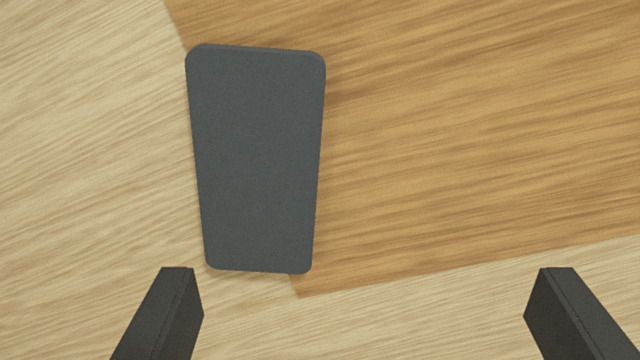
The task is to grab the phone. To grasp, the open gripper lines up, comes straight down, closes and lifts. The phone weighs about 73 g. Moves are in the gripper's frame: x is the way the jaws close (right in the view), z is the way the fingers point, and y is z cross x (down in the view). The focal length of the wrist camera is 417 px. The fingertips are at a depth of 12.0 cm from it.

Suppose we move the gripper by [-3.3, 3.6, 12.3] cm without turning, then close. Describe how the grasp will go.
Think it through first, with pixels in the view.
Open fingertips: [209, 177] and [371, 176]
Their height above the table: 0.6 cm
Way in: a finger hits the phone at [202, 165].
Answer: A finger hits the phone on the way in.

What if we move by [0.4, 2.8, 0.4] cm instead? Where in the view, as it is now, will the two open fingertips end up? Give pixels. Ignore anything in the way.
[228, 342] and [516, 344]
